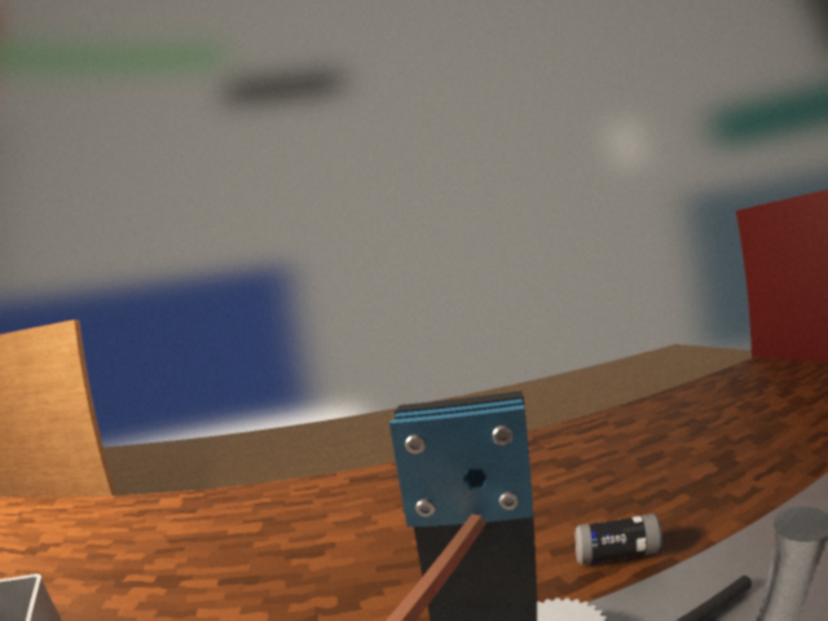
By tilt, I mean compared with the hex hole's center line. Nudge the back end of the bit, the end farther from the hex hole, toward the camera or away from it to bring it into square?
Toward the camera
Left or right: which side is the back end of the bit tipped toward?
Left
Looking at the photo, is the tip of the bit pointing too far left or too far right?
It's pointing too far right.
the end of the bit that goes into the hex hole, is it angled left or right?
right
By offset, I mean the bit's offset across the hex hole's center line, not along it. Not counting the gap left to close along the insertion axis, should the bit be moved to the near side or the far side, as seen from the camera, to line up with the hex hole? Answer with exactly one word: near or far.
near
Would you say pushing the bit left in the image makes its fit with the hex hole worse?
No
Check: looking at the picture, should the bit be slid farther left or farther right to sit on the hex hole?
Farther left
